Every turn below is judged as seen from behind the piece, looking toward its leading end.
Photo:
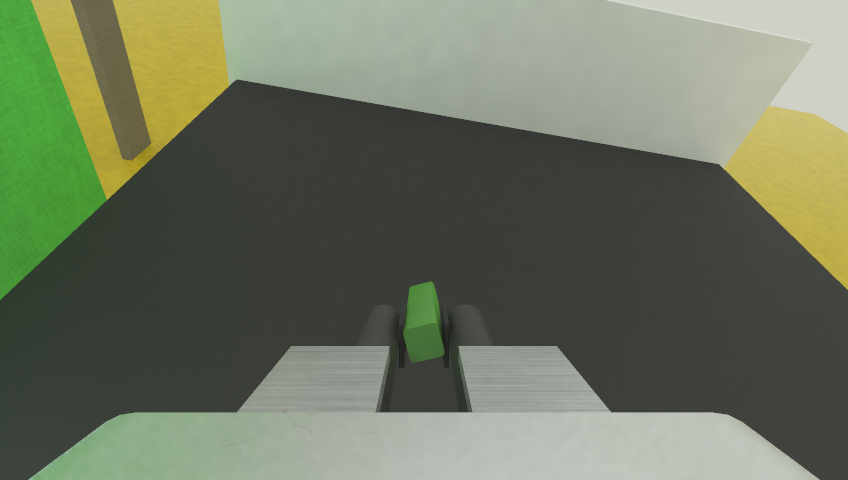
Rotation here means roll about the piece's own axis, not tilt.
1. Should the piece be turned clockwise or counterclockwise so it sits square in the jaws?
Clockwise
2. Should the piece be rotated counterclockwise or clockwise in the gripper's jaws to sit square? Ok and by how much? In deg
14.2° clockwise
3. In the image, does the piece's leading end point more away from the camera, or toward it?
Away
